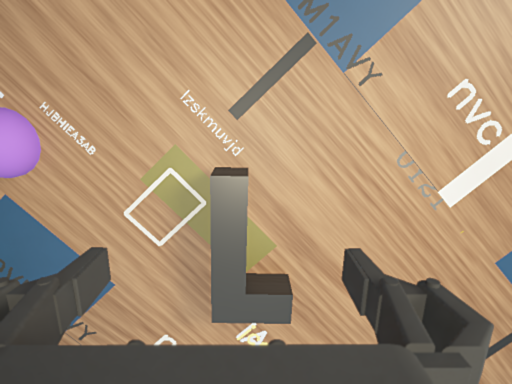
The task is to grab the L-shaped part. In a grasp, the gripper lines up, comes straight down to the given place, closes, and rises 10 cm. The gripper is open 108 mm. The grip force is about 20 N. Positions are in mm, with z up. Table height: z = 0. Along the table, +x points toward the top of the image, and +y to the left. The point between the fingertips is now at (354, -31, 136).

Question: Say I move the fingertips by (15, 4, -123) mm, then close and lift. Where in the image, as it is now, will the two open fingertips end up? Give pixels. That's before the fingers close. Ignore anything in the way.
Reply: (167, 174) and (297, 175)

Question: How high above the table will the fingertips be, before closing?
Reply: 13 mm

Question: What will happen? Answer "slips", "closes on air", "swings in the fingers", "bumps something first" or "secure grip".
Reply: secure grip

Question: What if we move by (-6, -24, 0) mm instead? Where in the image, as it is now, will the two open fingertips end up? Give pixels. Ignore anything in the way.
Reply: (163, 274) and (392, 274)

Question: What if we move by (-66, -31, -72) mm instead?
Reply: (205, 295) and (350, 295)

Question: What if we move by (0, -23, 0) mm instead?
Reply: (159, 263) and (390, 263)
